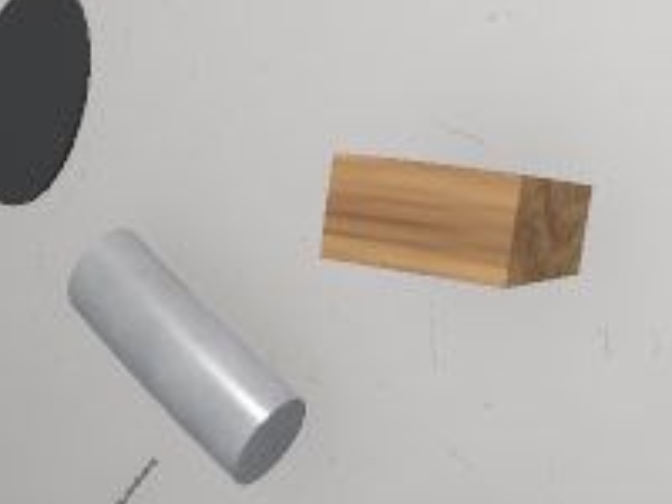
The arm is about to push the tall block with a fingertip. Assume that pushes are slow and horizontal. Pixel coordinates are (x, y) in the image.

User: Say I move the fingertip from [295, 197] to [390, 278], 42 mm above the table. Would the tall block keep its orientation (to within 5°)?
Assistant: No.
